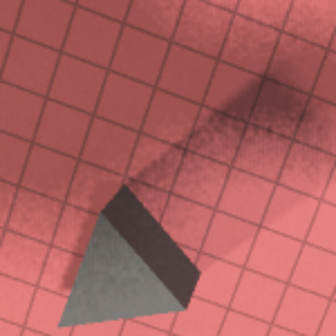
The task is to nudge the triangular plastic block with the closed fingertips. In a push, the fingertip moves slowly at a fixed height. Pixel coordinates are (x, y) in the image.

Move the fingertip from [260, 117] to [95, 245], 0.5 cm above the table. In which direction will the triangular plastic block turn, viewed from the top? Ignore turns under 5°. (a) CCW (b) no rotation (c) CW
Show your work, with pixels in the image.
In the image, it goes mostly left.
The center of mass is at [126, 265]. Projected to the push's height, it's at [134, 253].
The push's line passes above the center of mass.
Pushing left, above the center of mass, turns it counterclockwise.
Answer: a
